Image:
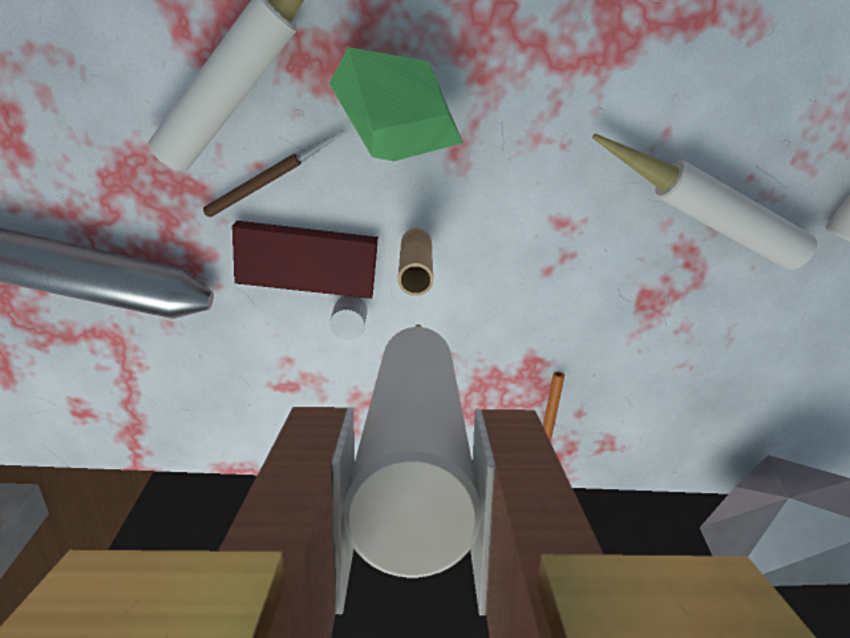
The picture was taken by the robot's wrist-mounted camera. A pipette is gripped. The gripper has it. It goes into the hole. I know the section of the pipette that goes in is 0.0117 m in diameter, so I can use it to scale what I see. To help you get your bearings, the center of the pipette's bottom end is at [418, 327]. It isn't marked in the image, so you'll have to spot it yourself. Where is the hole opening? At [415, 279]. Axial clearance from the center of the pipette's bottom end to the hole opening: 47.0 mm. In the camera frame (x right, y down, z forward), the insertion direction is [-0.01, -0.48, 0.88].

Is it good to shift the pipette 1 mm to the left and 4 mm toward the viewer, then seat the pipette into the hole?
Not yet. That move goes the wrong way. Tilt the pipette's rear end 17.4° away from the viewer, pivoting on its tip. Shift the pipette 1 mm to the left and 4 mm away from the viewer. Then slide it straight in.
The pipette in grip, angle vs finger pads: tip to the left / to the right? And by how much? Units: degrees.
0.5° right
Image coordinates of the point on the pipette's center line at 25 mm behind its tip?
[417, 345]
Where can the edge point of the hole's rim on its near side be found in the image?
[415, 266]
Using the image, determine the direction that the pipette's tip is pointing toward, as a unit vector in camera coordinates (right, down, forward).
[0.00, -0.20, 0.98]
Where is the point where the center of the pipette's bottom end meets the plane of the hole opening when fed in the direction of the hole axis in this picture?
[418, 271]
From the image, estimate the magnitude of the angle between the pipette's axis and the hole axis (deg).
17.4
